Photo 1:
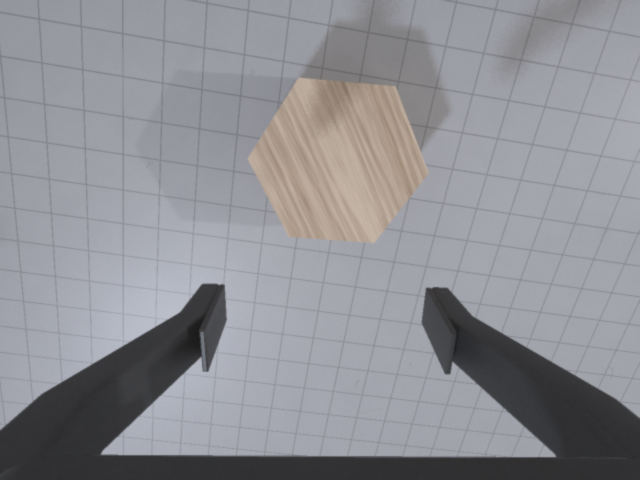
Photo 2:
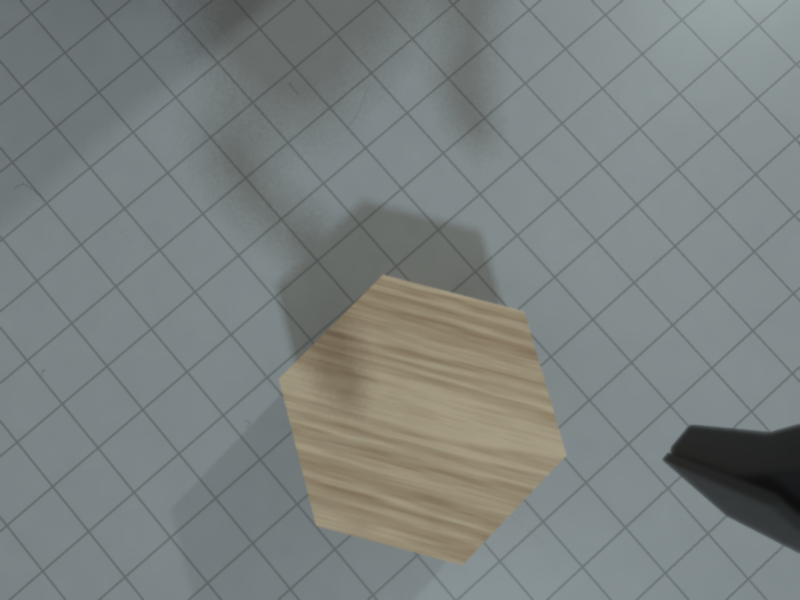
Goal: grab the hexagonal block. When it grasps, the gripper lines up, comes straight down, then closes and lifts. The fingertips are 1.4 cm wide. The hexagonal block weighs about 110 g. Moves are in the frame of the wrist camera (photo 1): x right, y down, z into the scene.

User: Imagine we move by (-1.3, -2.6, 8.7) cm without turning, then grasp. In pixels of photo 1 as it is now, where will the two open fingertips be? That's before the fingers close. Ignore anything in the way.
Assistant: (238, 230) and (360, 232)

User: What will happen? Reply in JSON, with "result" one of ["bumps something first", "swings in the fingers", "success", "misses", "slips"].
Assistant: {"result": "bumps something first"}
